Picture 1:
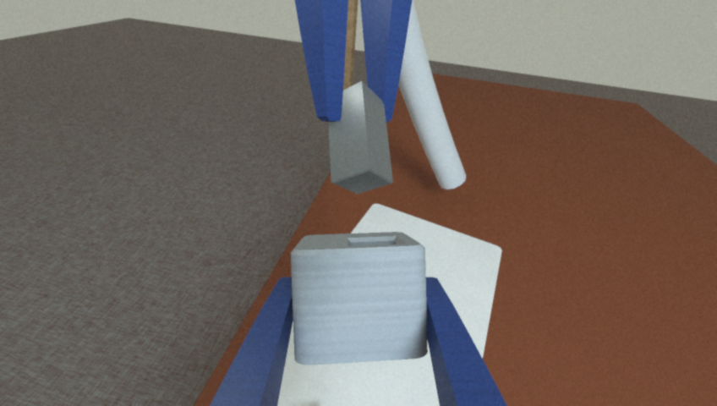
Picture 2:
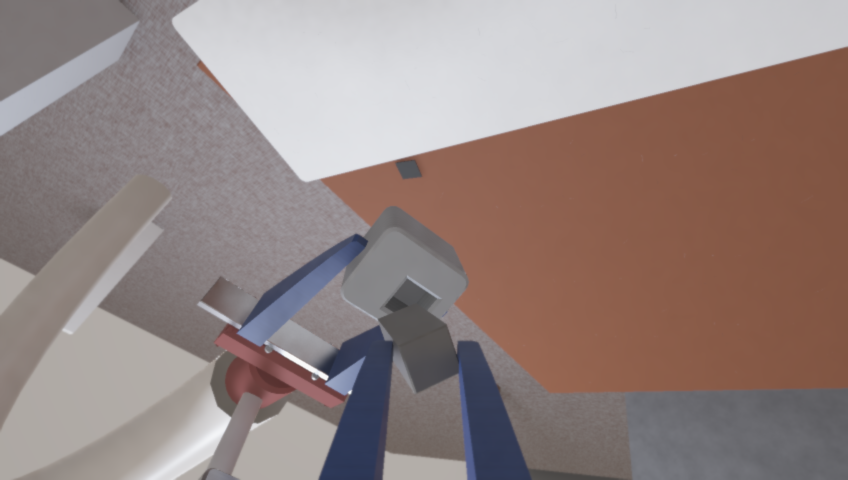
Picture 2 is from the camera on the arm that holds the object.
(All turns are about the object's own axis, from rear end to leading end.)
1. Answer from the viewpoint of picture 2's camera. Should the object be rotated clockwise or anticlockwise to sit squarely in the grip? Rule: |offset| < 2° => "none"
clockwise
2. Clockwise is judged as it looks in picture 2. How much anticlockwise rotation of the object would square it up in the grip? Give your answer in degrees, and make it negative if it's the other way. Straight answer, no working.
-19
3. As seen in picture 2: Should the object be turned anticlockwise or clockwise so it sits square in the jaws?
clockwise
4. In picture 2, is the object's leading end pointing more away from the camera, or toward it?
away
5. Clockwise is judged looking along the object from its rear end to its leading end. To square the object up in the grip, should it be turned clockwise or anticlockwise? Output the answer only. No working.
clockwise
